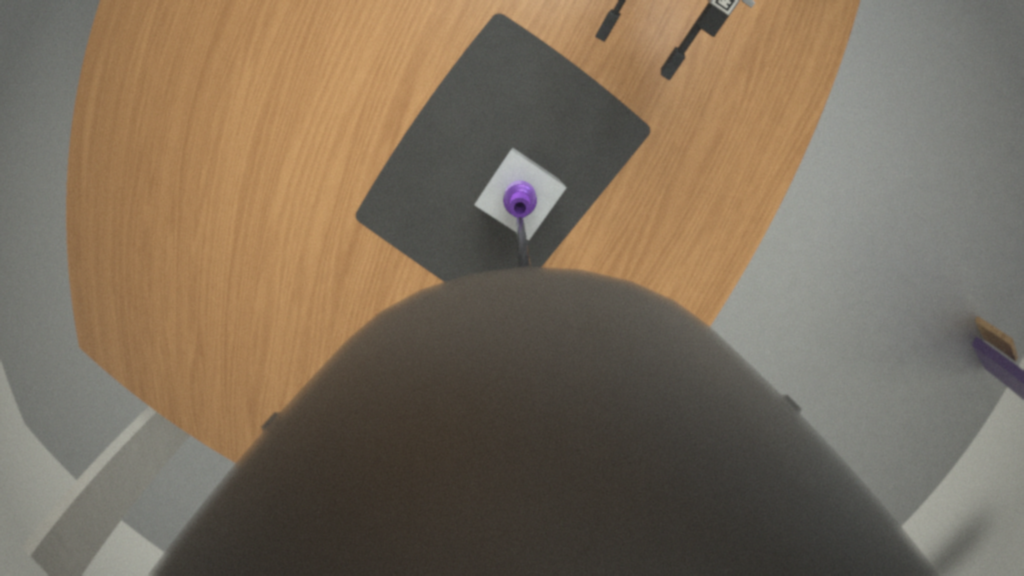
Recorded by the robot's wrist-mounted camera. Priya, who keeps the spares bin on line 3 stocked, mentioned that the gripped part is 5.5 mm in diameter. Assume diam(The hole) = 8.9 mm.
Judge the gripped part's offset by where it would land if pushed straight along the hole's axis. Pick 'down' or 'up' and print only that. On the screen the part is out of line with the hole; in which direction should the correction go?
up

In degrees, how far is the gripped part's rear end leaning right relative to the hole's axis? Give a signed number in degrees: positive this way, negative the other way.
1
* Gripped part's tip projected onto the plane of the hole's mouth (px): [519, 217]

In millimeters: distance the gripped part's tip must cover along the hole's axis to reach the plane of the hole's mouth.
Can't tell exactly from nearly end-on: roughly 0 to 29 mm. A side view would settle it.
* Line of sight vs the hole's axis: 10°
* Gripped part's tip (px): [519, 221]
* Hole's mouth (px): [520, 208]
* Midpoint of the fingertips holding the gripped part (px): [526, 285]
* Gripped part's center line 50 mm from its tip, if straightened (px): [519, 238]
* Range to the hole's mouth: 29.1 cm
